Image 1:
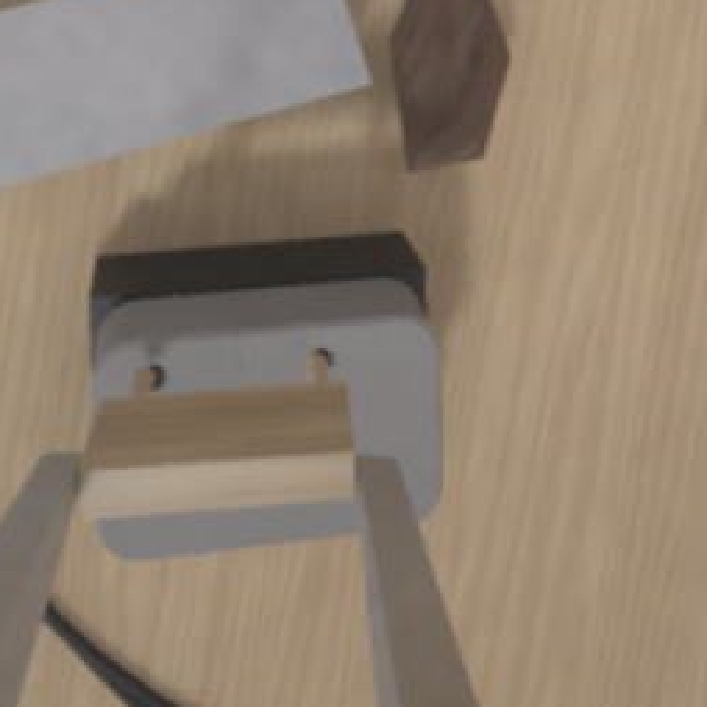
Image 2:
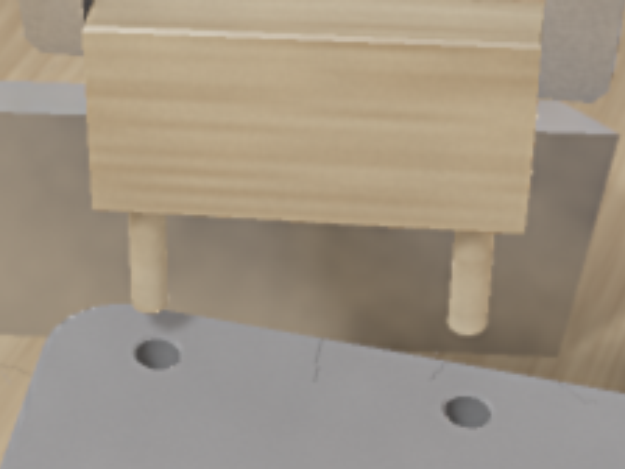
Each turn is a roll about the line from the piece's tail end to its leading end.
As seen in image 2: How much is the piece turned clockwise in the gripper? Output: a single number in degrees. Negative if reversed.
-5

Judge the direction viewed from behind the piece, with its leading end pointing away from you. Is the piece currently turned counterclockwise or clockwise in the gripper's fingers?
counterclockwise

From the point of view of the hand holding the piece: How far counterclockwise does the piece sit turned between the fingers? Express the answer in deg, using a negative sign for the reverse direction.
5
